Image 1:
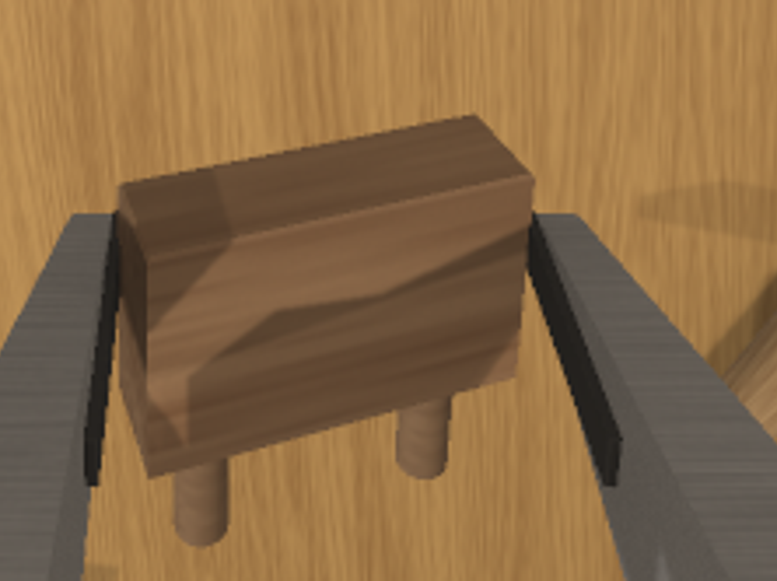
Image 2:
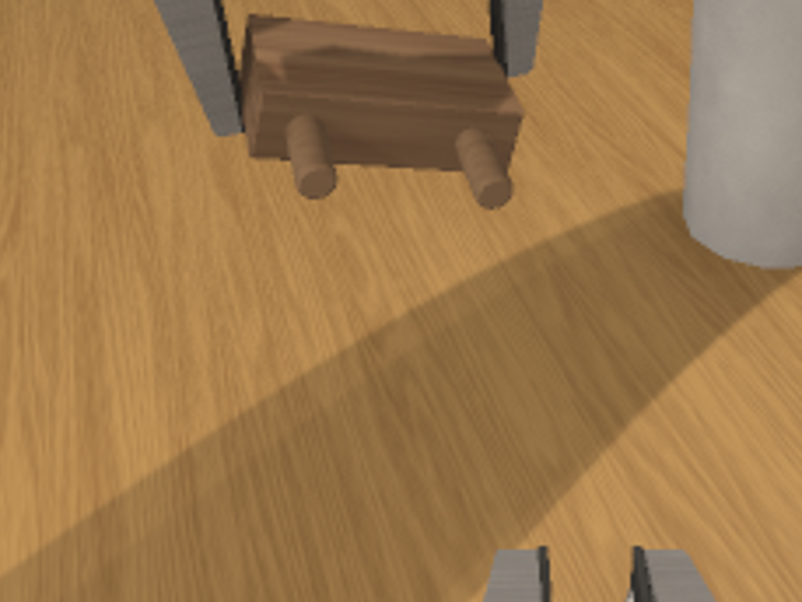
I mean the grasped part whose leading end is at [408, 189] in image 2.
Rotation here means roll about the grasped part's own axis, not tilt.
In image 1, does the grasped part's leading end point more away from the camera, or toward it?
away
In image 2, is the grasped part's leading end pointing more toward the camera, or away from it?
toward
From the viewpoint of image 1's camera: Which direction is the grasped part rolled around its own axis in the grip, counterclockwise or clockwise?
counterclockwise
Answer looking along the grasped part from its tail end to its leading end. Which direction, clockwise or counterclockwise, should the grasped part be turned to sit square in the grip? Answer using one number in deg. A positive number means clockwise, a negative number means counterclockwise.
18
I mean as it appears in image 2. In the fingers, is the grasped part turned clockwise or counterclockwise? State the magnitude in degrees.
clockwise, 18°
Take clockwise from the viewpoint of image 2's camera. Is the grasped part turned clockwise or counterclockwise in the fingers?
clockwise
